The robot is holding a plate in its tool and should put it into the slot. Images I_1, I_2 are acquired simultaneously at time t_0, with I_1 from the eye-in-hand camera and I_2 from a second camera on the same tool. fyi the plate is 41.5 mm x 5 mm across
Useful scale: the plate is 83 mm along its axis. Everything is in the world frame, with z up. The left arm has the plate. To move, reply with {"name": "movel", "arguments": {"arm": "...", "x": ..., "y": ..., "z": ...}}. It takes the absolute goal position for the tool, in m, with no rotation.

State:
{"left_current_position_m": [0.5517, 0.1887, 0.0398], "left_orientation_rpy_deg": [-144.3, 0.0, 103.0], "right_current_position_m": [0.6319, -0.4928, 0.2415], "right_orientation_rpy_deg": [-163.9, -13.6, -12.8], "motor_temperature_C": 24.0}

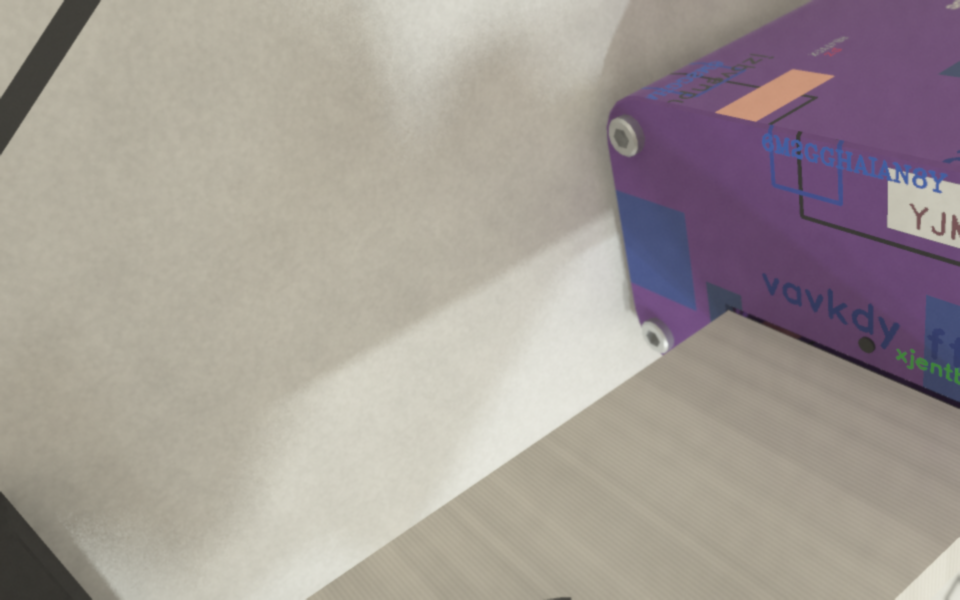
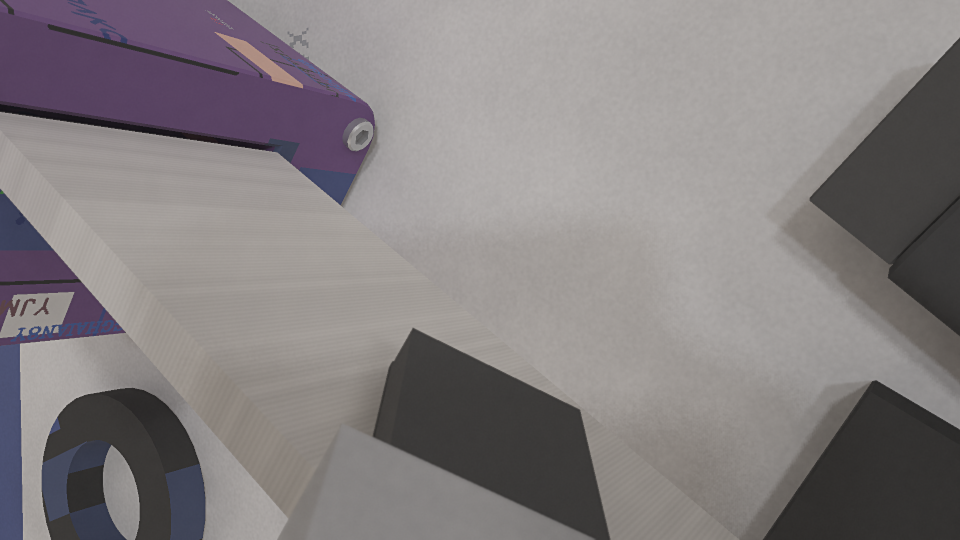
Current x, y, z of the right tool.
[0.6319, -0.4928, 0.2415]
